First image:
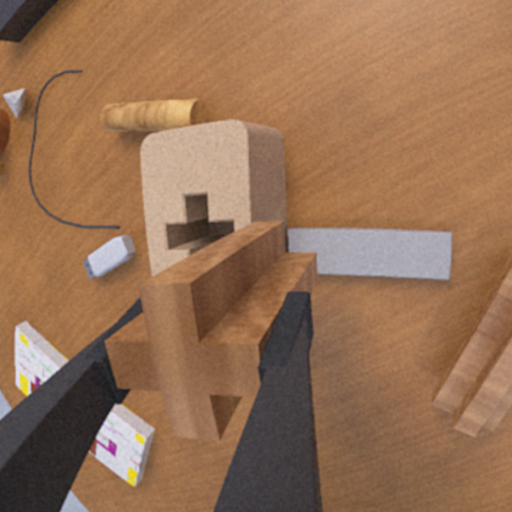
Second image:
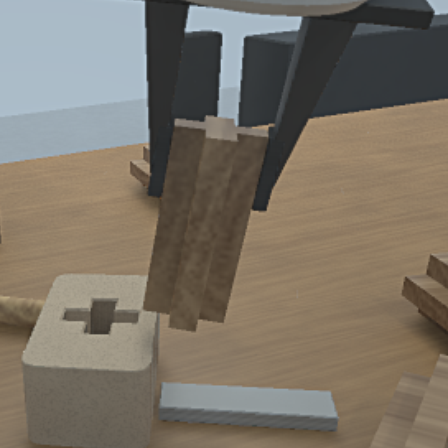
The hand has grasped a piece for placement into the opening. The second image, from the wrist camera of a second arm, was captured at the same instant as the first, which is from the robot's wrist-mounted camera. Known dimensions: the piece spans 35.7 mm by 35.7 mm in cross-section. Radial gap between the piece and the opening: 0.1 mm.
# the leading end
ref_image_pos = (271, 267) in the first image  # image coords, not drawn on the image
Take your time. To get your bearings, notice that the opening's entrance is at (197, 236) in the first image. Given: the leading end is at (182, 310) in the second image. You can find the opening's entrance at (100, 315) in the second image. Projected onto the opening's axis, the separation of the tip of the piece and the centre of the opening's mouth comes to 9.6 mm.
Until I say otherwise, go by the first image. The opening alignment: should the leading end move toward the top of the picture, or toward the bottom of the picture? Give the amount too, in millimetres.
24.1 mm up
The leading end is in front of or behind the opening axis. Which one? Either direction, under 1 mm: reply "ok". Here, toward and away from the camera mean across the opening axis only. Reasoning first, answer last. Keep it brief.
The first image: leading end at (271, 267), opening at (197, 236)
The second image: leading end at (182, 310), opening at (100, 315)
Let g be the gap along the axis, d the offset away from the first image's camera, and s the offset downward in the first image
s ≈ 24.1 mm
In the first image it looks -23.4 mm out along the axis: 0.56 g + 0.82 d - 0.1 s = -23.4
In the second image it looks 1.2 mm out along the axis: 0.89 g - 0.1 d - 0.44 s = 1.2
Solving: g = 9.6 mm, d = -32.2 mm
So: in front
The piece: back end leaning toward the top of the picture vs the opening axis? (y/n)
no
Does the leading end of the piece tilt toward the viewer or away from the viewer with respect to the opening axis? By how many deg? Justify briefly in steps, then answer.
Leading end at (271, 267)
50 mm back along its center line: (227, 313)
If it were straight, that would be at (204, 311)
The difference has a component of 19.0 px toward the viewer
At about 2.95 px/mm, that's 19.0 / 2.95 = 6.4 mm
Its back end leans asin(6.4 / 50) = 7° that way, so its leading end points away from the viewer
So: 7° away
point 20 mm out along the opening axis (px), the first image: (171, 245)
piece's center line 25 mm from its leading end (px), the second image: (193, 259)
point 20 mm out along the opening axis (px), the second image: (99, 276)
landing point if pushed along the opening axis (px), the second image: (182, 329)
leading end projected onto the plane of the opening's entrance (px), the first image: (280, 262)
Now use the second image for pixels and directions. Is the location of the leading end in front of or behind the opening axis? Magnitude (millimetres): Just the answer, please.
13.9 mm in front
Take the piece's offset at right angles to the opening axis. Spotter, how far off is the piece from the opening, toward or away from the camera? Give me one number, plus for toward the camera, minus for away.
+13.9 mm
